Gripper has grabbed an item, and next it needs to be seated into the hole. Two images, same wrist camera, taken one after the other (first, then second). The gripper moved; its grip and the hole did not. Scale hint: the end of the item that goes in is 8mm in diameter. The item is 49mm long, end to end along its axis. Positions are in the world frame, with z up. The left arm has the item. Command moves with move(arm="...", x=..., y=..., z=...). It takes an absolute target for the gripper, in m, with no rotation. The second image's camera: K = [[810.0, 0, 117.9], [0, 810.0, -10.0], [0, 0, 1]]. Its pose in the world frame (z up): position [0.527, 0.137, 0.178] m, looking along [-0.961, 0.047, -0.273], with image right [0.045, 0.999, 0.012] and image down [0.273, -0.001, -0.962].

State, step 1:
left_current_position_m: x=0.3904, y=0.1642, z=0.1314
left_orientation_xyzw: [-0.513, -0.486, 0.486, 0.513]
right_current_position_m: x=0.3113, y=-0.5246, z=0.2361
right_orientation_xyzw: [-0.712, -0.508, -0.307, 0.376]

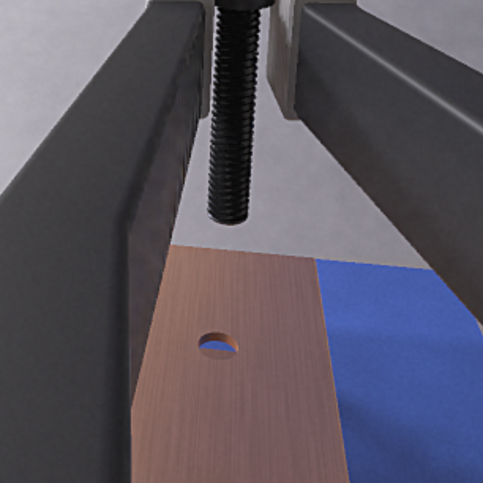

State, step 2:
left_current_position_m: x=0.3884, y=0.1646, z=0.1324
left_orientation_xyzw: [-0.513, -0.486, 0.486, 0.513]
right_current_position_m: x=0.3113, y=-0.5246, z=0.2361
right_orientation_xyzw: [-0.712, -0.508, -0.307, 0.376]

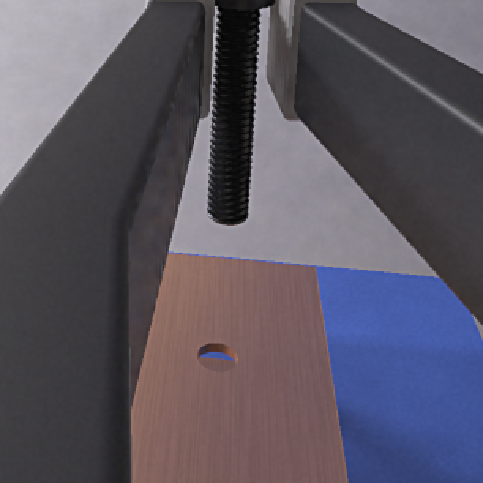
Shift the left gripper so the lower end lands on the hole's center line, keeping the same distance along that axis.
move(arm="left", x=0.3859, y=0.1646, z=0.1324)
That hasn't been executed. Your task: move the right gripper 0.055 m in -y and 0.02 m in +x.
move(arm="right", x=0.3313, y=-0.5796, z=0.2361)
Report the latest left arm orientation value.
[-0.513, -0.486, 0.486, 0.513]
